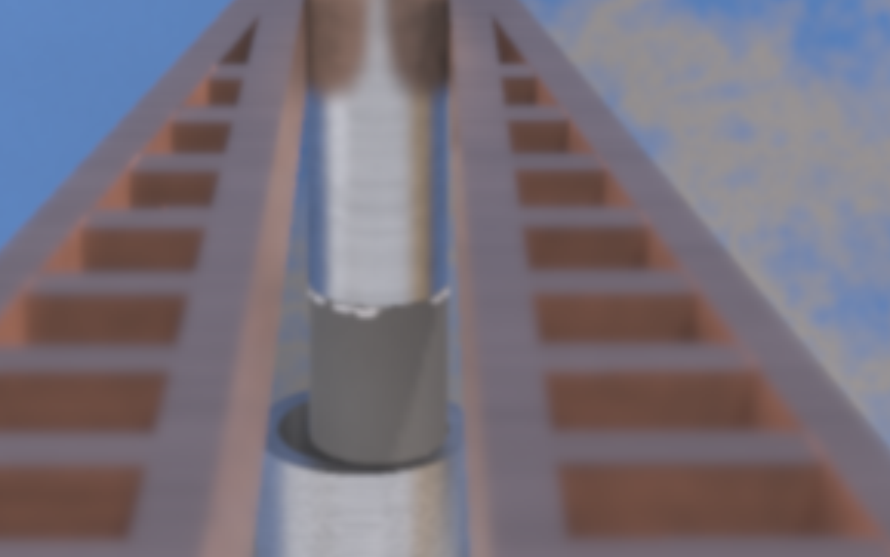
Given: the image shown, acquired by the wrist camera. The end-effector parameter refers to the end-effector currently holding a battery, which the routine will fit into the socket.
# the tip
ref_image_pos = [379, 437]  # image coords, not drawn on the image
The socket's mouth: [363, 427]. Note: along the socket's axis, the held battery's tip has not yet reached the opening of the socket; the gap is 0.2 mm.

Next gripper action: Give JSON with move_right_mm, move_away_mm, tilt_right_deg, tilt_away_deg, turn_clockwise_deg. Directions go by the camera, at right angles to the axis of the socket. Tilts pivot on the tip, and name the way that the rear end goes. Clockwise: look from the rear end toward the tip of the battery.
{"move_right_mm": -1.2, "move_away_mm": 2.3, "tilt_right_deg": 0, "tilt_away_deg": 0, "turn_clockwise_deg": 0}
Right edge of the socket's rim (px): [449, 426]
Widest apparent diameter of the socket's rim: 172 px
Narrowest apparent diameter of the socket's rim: 74 px
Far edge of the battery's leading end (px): [378, 409]
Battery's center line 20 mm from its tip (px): [378, 189]
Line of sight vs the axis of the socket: 65°
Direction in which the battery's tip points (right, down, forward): [0.00, 0.97, 0.23]
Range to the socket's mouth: 19.7 cm
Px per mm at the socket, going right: 12.9
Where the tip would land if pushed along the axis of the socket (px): [379, 439]
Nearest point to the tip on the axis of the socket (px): [363, 425]
